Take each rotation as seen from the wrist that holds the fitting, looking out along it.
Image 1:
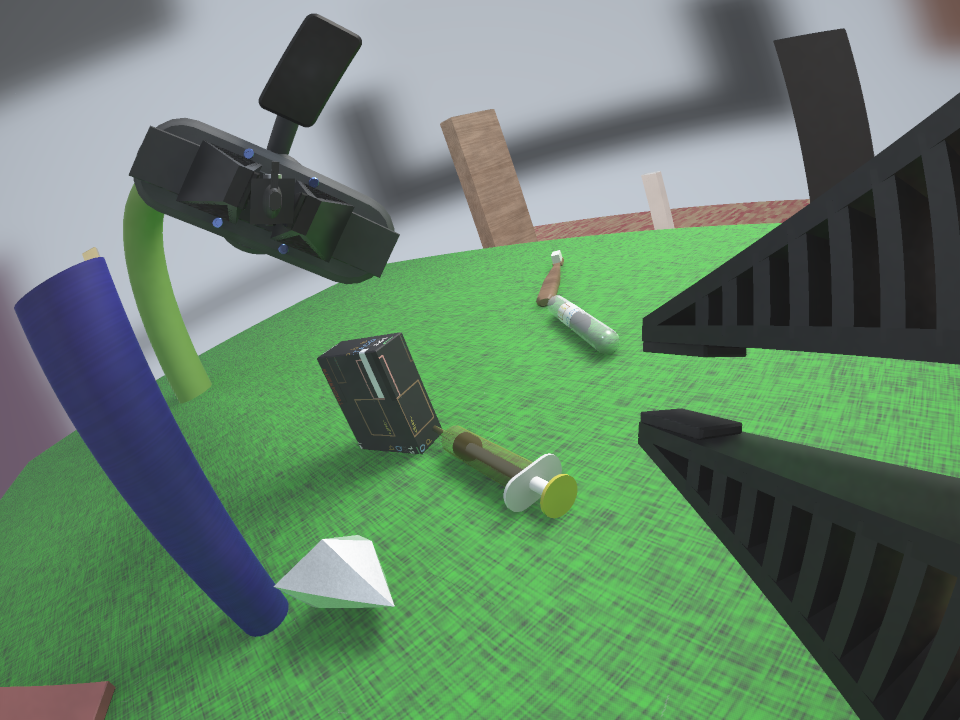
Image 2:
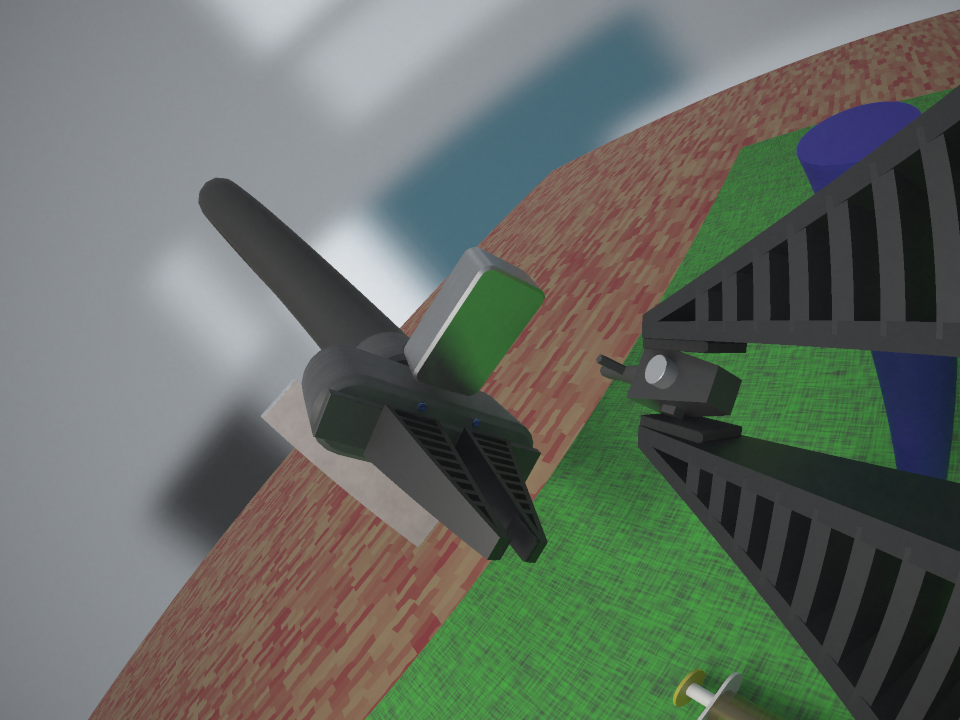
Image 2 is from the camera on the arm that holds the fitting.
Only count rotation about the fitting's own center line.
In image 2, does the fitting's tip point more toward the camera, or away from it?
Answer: Away
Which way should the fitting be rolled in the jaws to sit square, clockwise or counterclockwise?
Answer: Counterclockwise
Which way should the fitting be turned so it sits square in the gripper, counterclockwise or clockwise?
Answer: Counterclockwise
